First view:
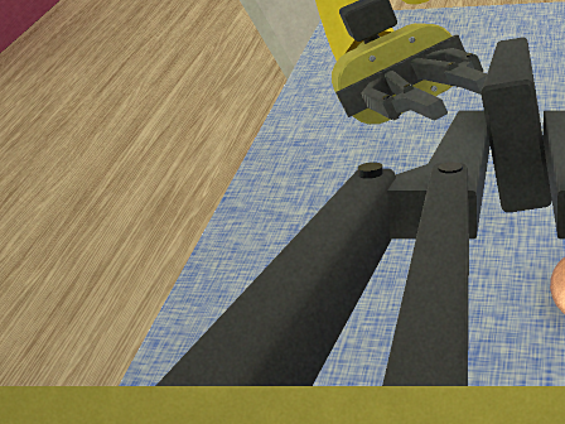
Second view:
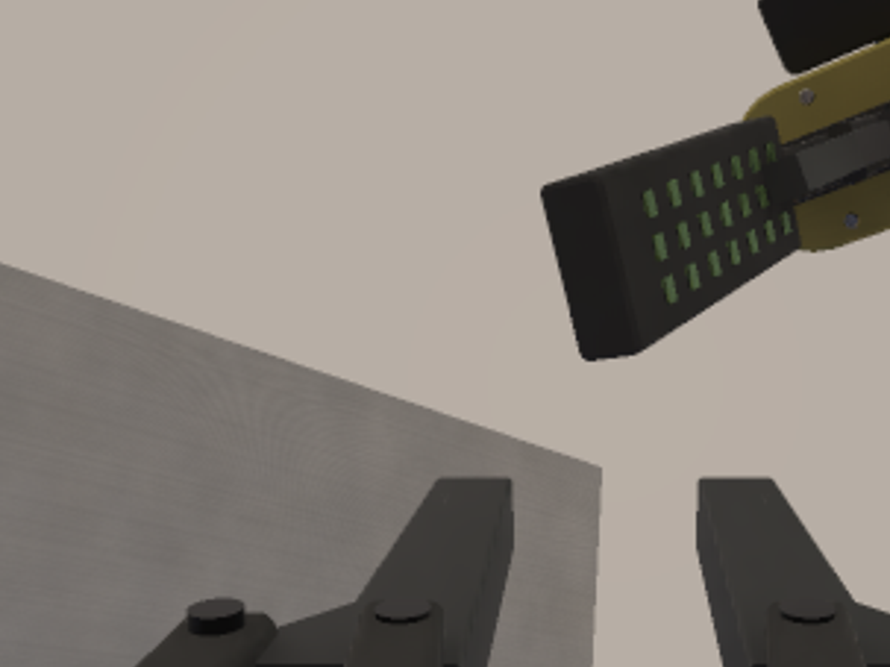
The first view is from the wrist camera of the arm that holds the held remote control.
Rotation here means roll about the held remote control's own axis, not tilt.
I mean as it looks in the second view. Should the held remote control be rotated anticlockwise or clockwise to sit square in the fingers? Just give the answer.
Anticlockwise
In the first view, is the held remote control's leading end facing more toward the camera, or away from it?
Away
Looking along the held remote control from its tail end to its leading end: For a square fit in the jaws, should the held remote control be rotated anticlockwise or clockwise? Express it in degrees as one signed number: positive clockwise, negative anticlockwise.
9
